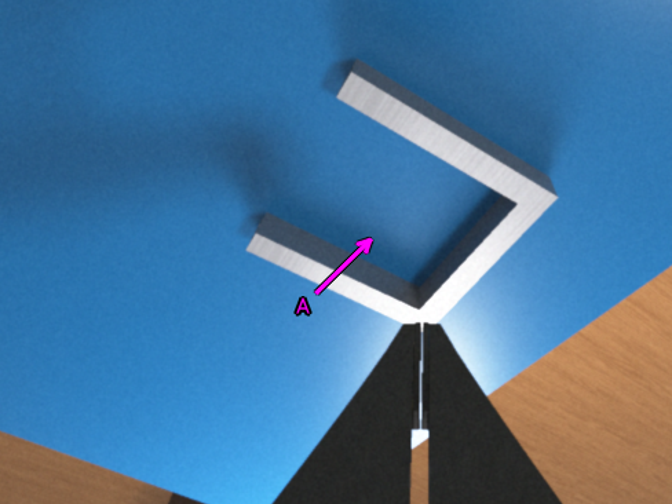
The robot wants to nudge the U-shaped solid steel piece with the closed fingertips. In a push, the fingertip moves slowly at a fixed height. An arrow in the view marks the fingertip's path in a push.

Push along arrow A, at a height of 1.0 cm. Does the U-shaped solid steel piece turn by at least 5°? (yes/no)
yes
